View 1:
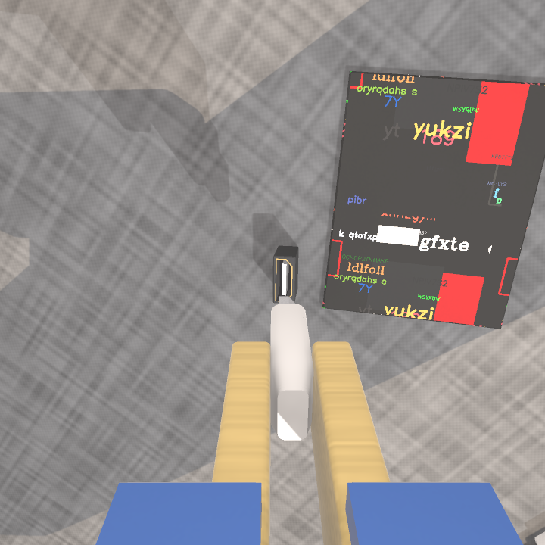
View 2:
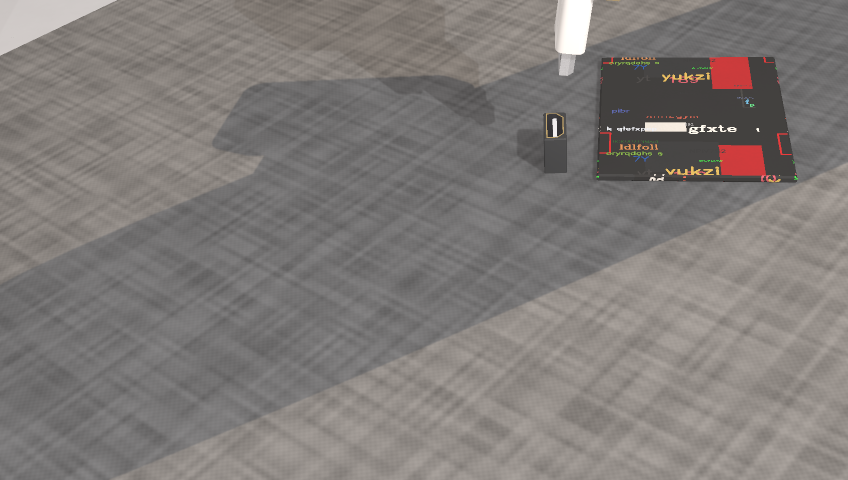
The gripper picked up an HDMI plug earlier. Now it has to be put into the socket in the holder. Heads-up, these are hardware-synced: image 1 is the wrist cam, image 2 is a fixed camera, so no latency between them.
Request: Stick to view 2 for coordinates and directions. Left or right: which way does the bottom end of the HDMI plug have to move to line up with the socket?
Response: left

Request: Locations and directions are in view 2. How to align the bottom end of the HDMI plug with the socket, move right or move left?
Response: left
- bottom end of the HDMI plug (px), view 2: [565, 64]
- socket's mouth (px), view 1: [283, 280]
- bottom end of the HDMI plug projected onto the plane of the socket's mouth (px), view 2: [566, 129]
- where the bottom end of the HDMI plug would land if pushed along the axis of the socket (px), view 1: [294, 288]
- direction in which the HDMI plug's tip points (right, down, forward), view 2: [-0.05, 0.75, 0.66]
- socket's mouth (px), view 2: [554, 125]

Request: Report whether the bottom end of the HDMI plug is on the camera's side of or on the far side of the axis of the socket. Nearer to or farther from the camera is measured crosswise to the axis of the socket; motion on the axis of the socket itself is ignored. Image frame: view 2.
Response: camera's side

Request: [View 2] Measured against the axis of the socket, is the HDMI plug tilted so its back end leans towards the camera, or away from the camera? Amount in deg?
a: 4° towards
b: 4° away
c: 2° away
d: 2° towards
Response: a

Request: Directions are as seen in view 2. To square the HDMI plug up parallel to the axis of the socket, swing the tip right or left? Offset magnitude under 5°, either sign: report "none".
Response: right

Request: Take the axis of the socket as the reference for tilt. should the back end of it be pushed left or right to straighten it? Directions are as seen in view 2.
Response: left
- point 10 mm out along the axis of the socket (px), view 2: [554, 98]
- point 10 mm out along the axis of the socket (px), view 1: [280, 291]
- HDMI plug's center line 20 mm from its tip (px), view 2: [574, 8]
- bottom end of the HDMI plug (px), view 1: [286, 318]
